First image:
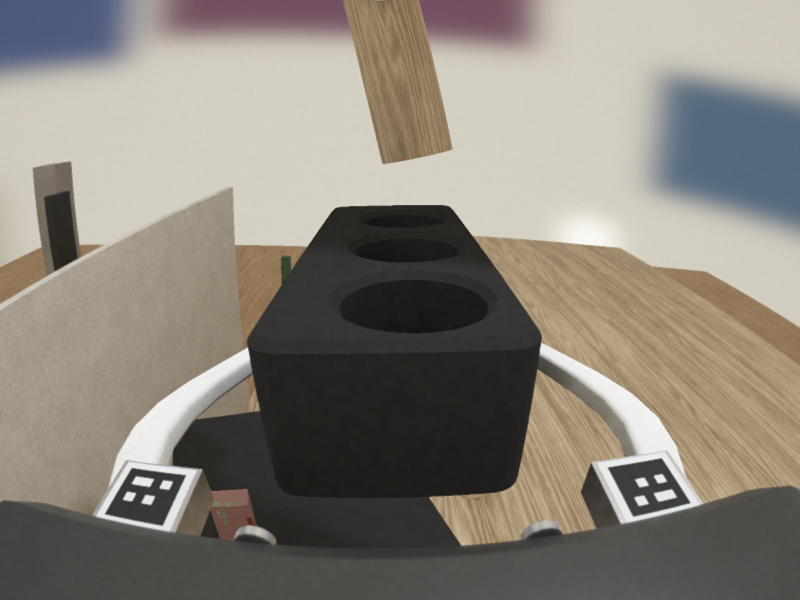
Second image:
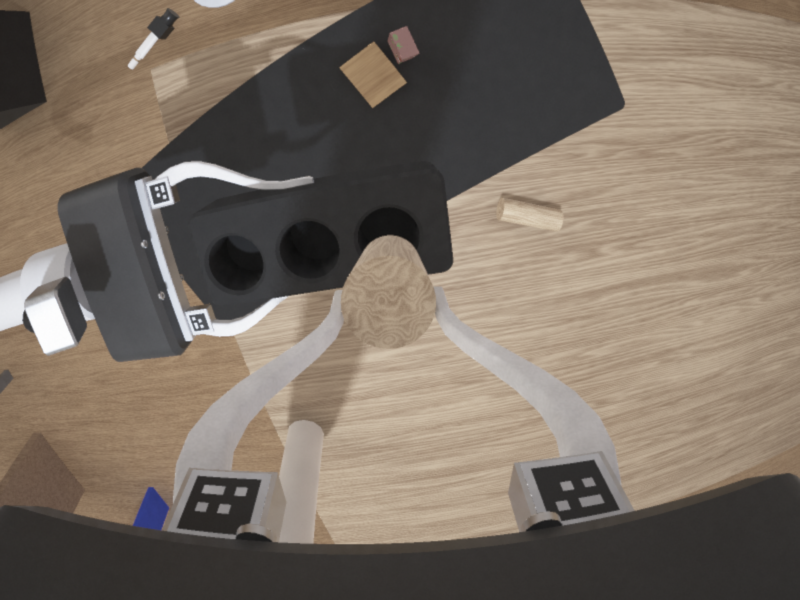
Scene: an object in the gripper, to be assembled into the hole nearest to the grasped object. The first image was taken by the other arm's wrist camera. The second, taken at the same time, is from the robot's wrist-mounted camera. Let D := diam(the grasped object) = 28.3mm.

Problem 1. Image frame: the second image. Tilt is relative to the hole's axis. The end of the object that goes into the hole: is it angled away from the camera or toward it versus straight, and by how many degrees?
Away from the camera, 12°
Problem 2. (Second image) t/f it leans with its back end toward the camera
true
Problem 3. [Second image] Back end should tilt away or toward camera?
away
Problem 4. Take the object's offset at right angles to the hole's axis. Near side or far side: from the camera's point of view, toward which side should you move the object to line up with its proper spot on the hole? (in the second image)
Near side
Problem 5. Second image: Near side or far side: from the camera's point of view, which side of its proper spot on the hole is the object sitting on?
Far side
